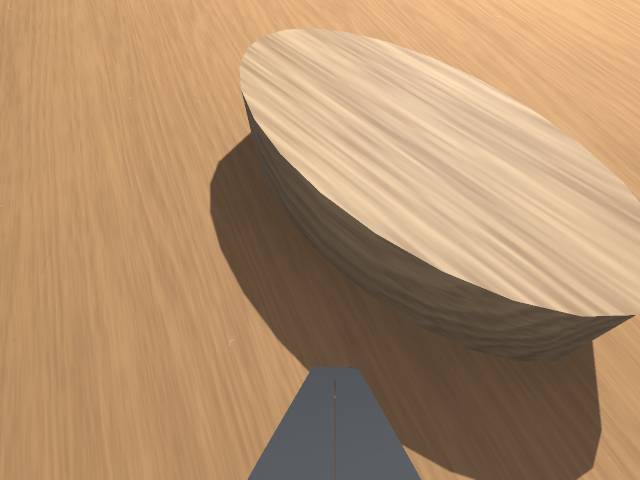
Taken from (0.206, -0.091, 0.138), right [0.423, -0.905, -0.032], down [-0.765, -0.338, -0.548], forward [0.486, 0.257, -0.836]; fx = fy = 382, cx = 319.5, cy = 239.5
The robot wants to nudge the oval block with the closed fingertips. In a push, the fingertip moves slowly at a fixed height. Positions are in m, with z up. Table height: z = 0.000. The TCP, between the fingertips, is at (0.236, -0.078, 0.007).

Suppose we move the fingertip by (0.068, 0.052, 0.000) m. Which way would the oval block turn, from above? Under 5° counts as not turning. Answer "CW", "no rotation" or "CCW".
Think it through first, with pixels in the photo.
The push goes from (335, 372) to (291, 182).
In the photo, it goes mostly up.
The center of mass is at (401, 170). Projected to the push's height, it's at (396, 191).
The push's line passes left of the center of mass.
Pushing up, left of the center of mass, turns it clockwise.
Answer: CW
